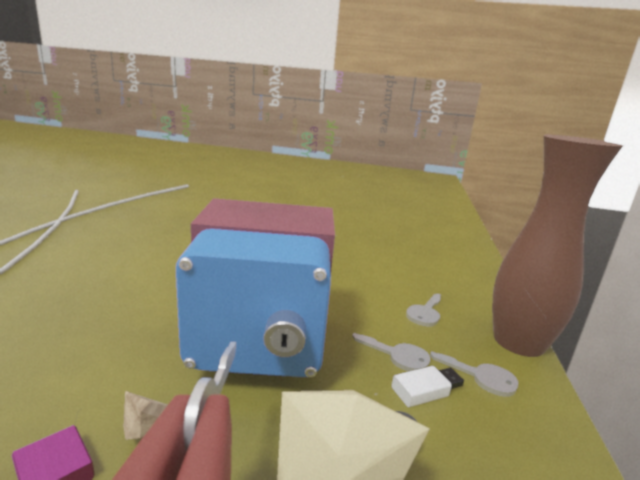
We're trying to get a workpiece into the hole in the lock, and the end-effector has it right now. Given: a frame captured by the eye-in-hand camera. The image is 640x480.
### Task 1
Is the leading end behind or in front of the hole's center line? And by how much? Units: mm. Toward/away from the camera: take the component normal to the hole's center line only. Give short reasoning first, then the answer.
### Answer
Leading end at x=233, y=344, hole at x=284, y=340
Gap along the axis ≈ 18.6 mm
Pushed straight in, it lands at x=241, y=319
Its miss has a component of 12.1 px toward the viewer
Scale that way ≈ 1.84 px/mm
Offset = 12.1 / 1.84 = 6.6 mm
So: In front, 6.6 mm
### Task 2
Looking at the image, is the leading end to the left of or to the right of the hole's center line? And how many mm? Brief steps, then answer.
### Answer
Leading end at x=233, y=344, hole at x=284, y=340
Gap along the axis ≈ 18.6 mm
Pushed straight in, it lands at x=241, y=319
Its miss has a component of 46.4 px to the left
Scale that way ≈ 2.18 px/mm
Offset = 46.4 / 2.18 = 21.3 mm
So: Left, 21.3 mm
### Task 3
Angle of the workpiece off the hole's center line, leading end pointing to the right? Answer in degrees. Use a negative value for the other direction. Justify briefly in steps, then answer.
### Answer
Leading end at x=233, y=344
20 mm back along its center line: x=219, y=377
If it were straight, that would be at x=222, y=377
The difference has a component of 2.6 px to the left
At about 2.76 px/mm, that's 2.6 / 2.76 = 0.9 mm
Its back end leans asin(0.9 / 20) = 3° that way, so its leading end points to the right
So: +3
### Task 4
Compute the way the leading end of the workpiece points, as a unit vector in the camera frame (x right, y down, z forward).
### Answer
[0.05, -0.36, 0.93]
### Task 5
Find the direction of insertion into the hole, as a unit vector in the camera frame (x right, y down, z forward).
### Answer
[0.00, -0.37, 0.93]
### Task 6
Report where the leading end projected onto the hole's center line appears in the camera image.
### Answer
x=280, y=366
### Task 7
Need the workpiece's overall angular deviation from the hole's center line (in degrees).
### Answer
3°
